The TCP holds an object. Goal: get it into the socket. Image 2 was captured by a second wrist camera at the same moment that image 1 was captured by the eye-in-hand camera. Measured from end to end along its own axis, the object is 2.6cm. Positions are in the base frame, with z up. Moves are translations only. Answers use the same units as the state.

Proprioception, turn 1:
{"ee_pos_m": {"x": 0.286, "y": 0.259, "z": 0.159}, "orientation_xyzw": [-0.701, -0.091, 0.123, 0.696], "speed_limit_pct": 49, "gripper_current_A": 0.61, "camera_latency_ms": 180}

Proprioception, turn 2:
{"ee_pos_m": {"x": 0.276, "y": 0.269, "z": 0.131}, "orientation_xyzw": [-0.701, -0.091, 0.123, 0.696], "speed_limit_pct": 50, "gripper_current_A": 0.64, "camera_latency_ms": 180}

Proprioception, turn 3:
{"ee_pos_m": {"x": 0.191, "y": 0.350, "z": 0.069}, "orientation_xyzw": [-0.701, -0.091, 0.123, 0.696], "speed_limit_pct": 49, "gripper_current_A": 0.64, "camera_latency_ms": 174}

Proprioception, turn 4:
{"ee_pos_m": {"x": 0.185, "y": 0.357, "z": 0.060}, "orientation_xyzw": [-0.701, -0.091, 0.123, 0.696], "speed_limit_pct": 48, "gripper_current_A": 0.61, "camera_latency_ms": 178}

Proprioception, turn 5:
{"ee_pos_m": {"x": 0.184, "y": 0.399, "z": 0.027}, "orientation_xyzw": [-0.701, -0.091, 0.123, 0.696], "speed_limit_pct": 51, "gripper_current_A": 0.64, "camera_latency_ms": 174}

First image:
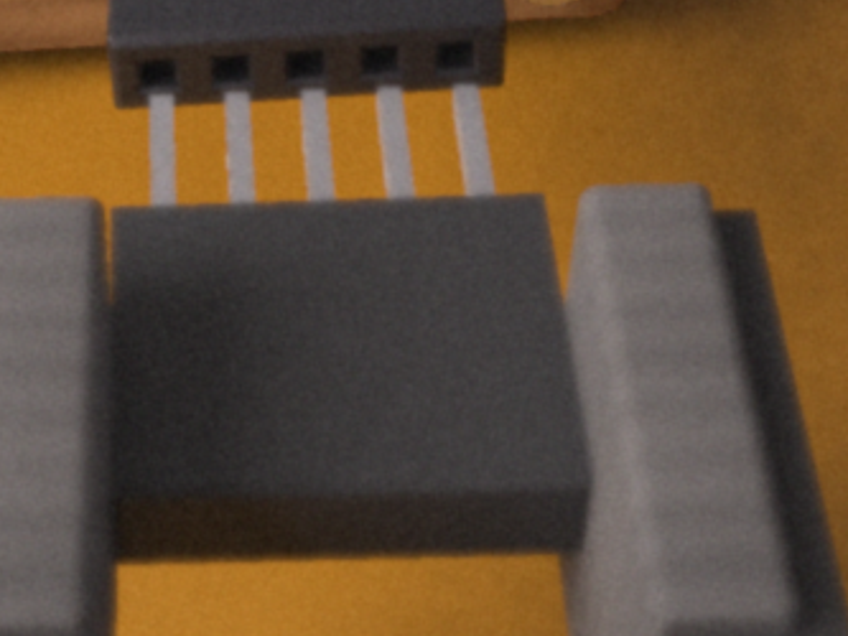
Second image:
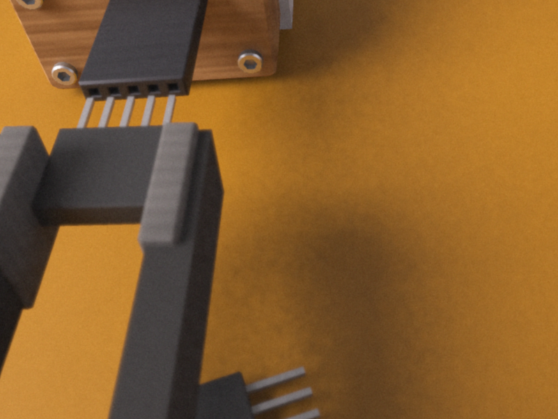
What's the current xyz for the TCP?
{"x": 0.184, "y": 0.399, "z": 0.027}

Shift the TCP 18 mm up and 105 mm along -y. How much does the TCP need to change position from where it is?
{"x": 0.000, "y": -0.105, "z": 0.018}

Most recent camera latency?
174 ms
